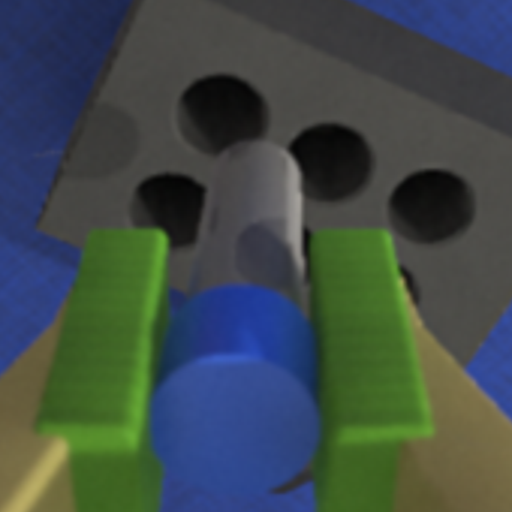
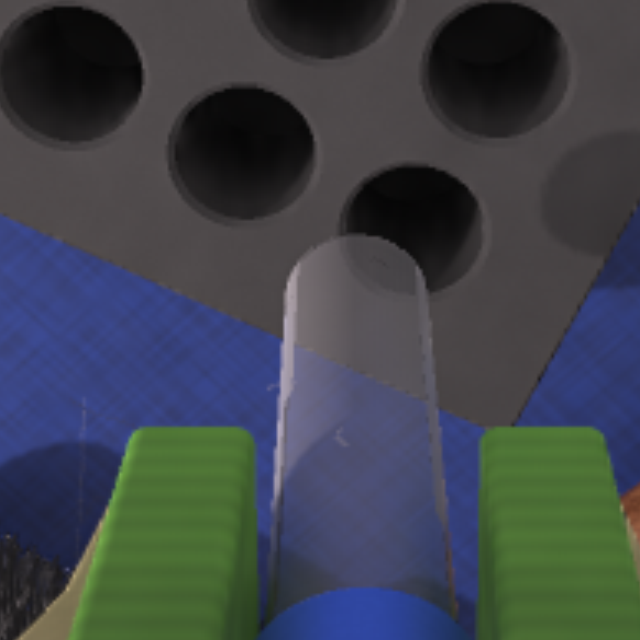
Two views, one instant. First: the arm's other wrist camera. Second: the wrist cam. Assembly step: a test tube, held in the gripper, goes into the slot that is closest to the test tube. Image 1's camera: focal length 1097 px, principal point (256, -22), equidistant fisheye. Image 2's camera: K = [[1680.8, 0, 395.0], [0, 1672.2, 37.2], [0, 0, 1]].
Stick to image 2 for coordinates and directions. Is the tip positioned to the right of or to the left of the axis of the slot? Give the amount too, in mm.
5.9 mm left
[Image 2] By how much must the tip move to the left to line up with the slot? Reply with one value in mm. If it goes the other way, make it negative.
-5.9
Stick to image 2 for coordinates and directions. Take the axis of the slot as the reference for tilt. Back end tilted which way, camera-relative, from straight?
Away from the camera.
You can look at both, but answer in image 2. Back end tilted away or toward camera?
away
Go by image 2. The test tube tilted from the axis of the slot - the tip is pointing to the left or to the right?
Left
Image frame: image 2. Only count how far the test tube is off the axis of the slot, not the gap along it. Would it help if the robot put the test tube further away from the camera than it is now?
Yes
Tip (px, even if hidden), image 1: (255, 179)
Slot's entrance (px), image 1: (220, 117)
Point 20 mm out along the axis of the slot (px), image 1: (216, 170)
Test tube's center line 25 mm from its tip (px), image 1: (249, 246)
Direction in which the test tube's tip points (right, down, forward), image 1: [0.03, -0.17, 0.98]
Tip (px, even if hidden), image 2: (356, 291)
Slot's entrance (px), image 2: (414, 233)
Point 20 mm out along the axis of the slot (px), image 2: (417, 309)
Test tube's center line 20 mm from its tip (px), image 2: (358, 408)
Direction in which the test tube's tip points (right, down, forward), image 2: [-0.03, -0.36, 0.93]
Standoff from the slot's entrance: 19.7 mm
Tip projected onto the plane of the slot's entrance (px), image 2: (360, 218)
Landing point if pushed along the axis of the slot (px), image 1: (255, 127)
